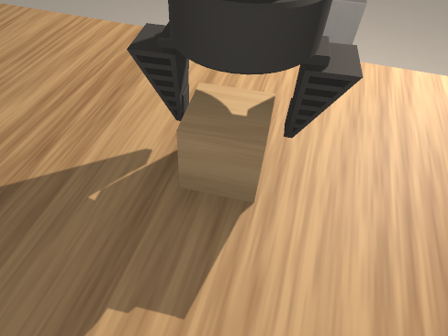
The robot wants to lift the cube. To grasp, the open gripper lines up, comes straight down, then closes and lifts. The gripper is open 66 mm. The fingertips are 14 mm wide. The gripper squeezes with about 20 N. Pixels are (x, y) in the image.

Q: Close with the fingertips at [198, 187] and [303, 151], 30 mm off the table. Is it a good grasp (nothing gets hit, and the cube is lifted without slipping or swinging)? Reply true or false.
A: false
